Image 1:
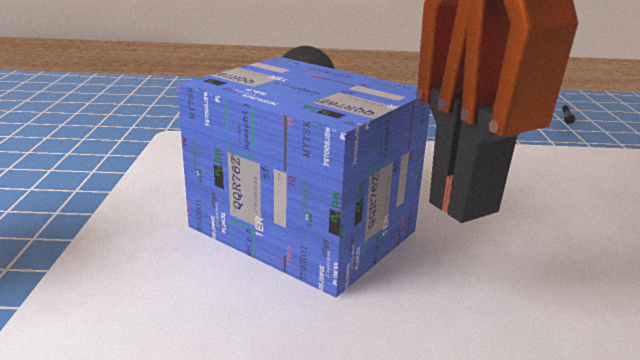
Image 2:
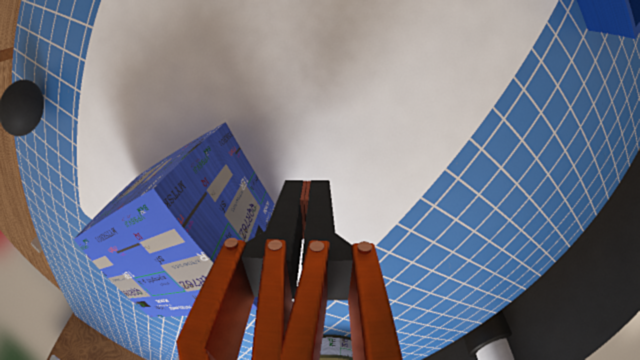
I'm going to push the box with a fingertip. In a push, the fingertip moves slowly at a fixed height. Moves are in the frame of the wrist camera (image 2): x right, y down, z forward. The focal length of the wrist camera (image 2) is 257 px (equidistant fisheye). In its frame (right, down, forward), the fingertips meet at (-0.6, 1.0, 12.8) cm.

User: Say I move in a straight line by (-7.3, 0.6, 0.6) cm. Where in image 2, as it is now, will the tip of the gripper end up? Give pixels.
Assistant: (183, 207)

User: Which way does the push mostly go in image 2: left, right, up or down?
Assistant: left

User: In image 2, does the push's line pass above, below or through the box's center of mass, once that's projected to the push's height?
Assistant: Above it

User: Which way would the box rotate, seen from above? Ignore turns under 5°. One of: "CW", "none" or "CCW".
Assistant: CCW

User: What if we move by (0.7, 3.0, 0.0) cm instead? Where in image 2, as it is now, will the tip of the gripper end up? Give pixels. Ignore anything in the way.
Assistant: (322, 257)

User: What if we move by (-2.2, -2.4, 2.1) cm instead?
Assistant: (272, 156)

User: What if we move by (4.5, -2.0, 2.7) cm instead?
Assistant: (383, 164)

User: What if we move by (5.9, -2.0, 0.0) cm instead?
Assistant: (420, 160)
